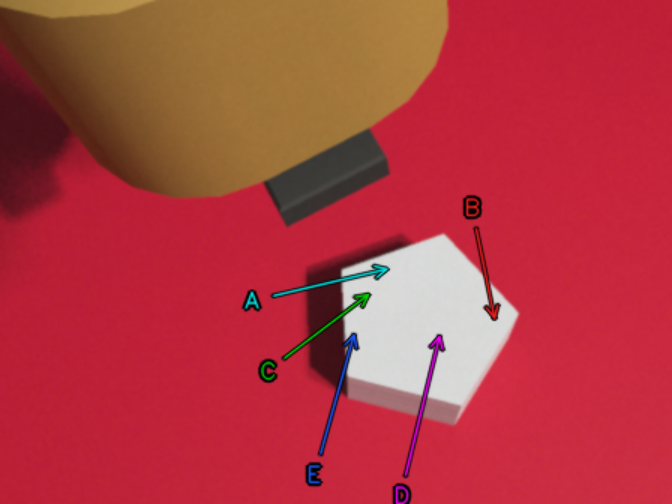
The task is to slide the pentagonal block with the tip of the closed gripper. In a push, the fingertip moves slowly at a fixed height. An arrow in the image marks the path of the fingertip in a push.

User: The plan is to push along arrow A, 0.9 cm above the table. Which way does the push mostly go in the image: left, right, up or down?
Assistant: right

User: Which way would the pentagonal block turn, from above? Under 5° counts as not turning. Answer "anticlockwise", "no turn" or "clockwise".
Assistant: clockwise
